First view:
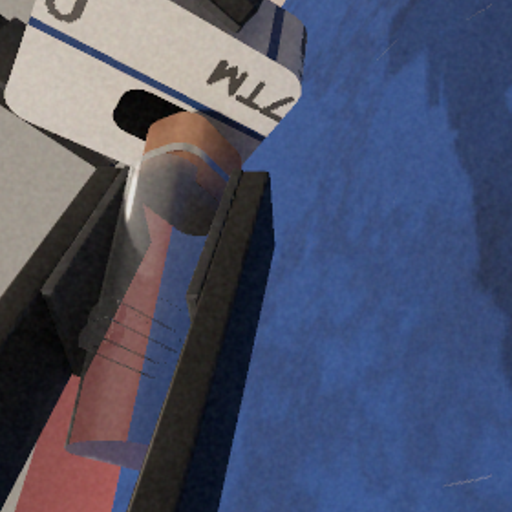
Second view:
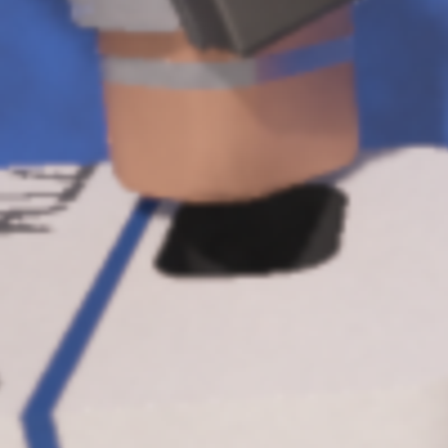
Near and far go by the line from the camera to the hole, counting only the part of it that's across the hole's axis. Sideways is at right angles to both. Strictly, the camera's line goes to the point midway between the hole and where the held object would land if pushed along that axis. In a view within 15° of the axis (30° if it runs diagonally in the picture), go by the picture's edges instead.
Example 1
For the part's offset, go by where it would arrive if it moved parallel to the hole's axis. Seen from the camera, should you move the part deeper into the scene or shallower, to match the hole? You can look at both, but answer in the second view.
Shallower

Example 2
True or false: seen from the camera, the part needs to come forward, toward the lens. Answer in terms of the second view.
True

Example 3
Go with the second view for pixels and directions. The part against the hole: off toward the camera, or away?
away

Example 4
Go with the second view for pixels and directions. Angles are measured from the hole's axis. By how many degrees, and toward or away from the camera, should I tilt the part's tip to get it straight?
4.7 degrees, away from the camera.

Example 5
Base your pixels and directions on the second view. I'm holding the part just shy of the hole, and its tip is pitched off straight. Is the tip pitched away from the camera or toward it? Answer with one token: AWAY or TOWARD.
TOWARD

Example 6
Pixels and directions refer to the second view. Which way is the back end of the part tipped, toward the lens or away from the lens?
Away from the lens

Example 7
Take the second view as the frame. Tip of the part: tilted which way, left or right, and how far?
3.0° to the left

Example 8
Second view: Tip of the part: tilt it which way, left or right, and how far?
3.0° to the right
